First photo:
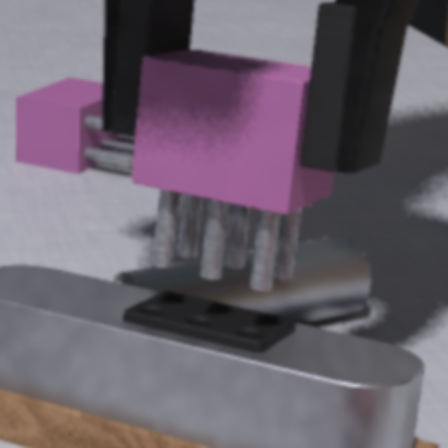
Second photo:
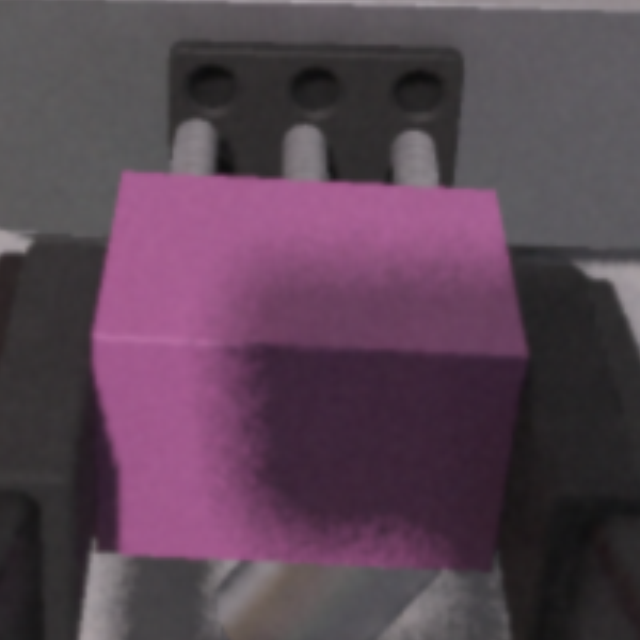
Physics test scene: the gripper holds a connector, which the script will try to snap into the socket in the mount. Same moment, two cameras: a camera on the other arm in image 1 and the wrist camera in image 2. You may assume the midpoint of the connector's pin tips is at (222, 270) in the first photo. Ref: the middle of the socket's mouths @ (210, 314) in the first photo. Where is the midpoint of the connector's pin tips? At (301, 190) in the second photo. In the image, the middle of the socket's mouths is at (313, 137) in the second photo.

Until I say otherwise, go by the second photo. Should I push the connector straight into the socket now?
Not yet. Shift the connector 1.5 mm right and 0.8 mm closer to the camera. Then guide it straight in.
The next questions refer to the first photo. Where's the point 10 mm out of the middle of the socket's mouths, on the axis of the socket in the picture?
(214, 272)
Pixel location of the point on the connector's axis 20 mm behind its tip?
(232, 183)
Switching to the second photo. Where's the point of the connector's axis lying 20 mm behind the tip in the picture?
(301, 291)
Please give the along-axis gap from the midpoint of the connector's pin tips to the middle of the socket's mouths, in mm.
10.5
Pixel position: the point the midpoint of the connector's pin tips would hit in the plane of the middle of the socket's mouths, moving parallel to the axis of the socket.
(300, 143)
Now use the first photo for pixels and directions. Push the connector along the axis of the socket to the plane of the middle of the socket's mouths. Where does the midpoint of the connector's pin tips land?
(218, 315)
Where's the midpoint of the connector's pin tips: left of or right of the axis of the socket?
Right
